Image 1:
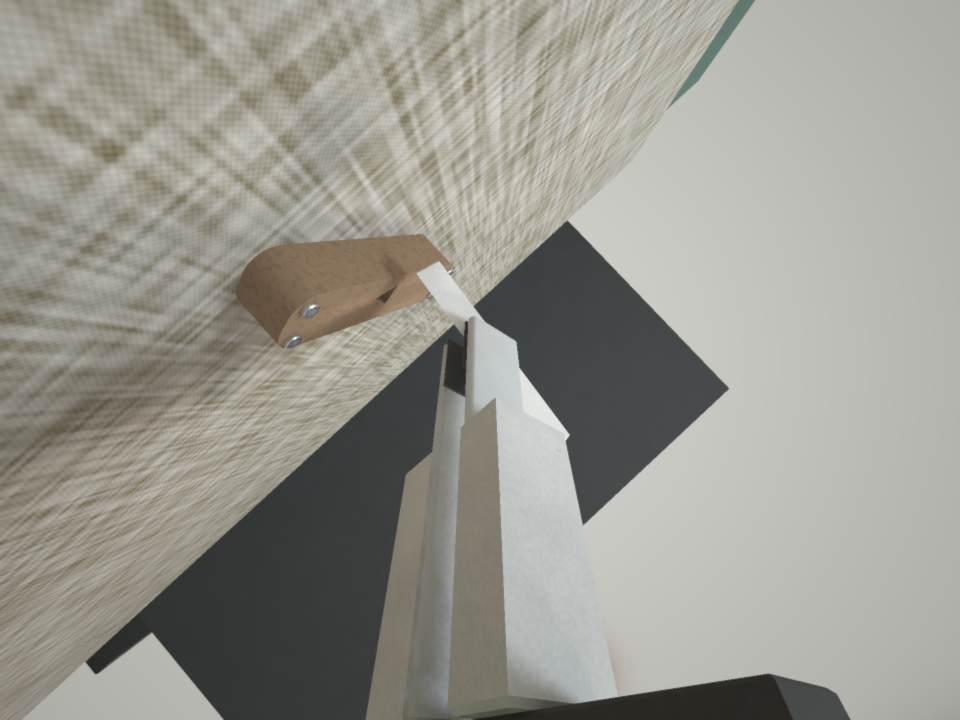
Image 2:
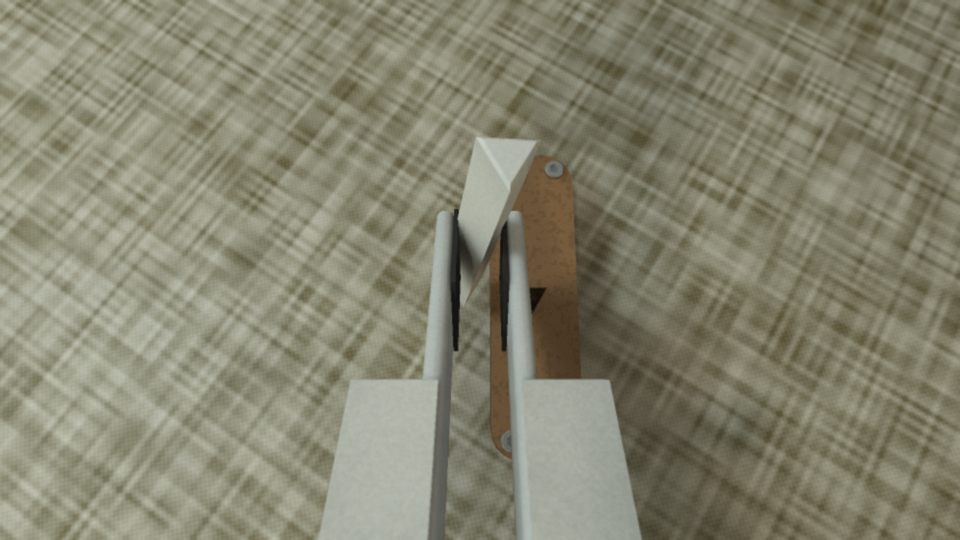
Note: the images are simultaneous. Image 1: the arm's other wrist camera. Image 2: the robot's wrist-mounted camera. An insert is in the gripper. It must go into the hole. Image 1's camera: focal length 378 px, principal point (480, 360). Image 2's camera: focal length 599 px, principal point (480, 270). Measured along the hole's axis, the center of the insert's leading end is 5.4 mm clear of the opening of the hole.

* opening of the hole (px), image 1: (386, 295)
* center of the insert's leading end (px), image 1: (424, 270)
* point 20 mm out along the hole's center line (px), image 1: (421, 334)
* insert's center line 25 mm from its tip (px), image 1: (466, 326)
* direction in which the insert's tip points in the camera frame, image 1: [-0.60, -0.80, -0.01]
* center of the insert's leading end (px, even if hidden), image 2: (463, 286)
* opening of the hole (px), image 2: (528, 298)
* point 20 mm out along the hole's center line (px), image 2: (534, 279)
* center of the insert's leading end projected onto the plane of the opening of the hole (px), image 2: (464, 291)
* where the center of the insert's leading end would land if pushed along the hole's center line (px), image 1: (414, 259)
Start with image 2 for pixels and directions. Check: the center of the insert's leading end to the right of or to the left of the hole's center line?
left
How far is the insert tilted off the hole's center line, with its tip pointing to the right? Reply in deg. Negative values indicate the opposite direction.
-7
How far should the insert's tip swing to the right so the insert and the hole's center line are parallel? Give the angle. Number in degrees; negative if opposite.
+7
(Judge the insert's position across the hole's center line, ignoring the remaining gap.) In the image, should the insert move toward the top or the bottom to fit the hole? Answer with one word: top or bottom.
bottom
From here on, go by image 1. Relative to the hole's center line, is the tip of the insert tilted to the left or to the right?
right
